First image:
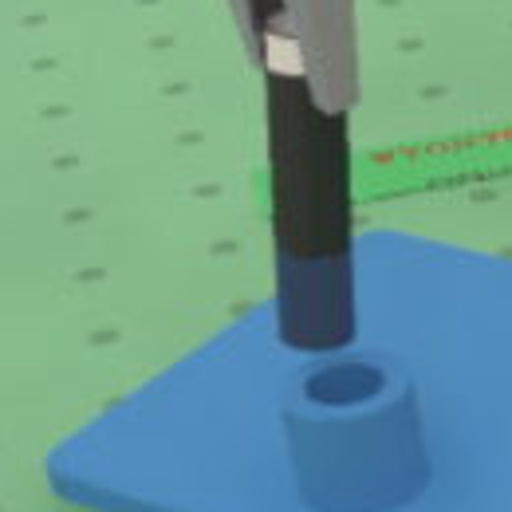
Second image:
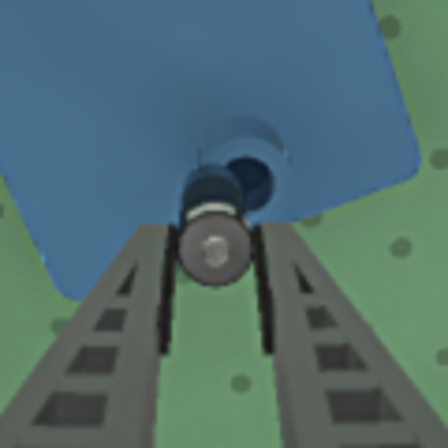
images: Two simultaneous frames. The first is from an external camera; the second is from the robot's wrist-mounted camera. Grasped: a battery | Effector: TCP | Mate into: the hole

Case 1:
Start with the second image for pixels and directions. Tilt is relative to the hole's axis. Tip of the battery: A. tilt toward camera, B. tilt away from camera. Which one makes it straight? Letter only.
A
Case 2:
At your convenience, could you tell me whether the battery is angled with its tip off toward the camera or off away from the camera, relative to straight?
Away
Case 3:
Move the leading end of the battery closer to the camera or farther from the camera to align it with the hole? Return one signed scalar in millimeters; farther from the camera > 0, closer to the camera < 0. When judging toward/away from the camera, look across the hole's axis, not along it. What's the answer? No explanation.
+1
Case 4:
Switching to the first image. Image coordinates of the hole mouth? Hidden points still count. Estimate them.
[344, 384]
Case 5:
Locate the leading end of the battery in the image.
[317, 336]
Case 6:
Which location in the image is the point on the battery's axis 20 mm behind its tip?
[311, 199]
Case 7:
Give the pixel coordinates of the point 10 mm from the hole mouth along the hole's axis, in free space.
[332, 319]
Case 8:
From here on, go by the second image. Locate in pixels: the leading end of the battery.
[211, 192]
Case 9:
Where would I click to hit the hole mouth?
[245, 185]
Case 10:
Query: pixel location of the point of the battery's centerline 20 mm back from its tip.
[212, 213]
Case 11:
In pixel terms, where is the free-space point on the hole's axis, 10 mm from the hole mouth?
[248, 203]
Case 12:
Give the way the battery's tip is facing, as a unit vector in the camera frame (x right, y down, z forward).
[-0.09, -0.16, 0.98]
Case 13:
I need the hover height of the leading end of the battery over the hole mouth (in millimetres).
5
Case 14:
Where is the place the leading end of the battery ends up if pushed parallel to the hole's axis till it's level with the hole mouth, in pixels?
[211, 184]
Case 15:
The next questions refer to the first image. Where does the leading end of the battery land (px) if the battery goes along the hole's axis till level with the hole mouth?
[323, 365]
